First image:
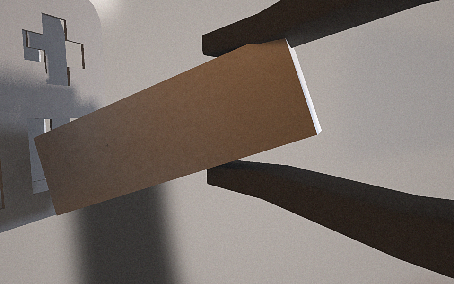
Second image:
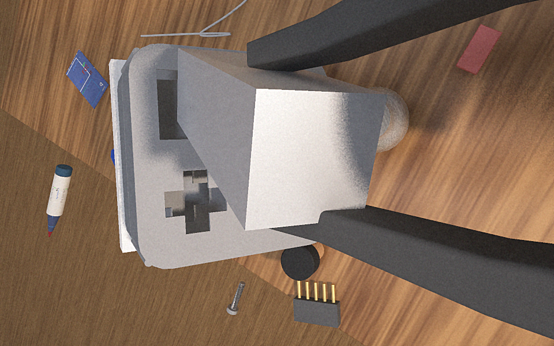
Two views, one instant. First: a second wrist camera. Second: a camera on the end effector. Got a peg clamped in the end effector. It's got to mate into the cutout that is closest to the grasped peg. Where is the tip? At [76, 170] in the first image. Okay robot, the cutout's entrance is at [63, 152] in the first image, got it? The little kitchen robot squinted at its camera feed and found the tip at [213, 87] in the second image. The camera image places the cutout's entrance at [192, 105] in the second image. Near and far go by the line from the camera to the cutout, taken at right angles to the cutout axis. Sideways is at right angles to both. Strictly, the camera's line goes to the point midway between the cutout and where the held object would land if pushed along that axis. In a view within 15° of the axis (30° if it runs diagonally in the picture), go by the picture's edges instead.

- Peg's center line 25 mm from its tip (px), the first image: [112, 157]
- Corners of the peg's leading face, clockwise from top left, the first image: [33, 137], [92, 134], [111, 196], [56, 215]
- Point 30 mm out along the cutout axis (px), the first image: [102, 153]
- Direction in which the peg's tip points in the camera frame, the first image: [-0.90, 0.30, 0.33]
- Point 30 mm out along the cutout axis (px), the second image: [208, 99]
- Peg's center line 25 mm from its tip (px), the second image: [224, 95]
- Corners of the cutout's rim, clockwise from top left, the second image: [156, 68], [223, 72], [225, 138], [159, 139]
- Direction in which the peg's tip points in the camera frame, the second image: [-0.37, -0.36, 0.86]
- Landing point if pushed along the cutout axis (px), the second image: [203, 91]
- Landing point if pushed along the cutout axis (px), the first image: [53, 169]
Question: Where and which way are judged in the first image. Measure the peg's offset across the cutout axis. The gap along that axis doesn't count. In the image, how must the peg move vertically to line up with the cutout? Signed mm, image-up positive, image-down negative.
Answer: +10 mm
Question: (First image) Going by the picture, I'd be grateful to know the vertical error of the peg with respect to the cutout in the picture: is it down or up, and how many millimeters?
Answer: Down, 10 mm
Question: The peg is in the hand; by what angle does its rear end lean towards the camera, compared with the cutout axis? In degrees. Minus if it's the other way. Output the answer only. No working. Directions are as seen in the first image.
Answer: -2
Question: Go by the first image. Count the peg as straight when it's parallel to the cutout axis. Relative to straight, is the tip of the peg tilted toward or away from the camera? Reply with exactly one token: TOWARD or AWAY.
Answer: TOWARD
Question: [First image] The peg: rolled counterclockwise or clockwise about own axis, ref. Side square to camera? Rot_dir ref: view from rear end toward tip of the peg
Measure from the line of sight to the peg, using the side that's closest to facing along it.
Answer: Clockwise
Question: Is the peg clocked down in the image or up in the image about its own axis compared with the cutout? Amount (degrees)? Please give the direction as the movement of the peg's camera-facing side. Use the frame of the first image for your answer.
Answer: 0 deg
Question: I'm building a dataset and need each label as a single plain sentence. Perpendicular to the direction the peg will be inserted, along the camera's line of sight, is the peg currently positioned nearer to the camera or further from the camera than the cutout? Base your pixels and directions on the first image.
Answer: It is positioned nearer to the camera.
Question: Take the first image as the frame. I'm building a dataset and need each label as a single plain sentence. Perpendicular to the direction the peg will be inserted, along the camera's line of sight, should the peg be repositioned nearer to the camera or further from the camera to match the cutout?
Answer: It should be repositioned further from the camera.
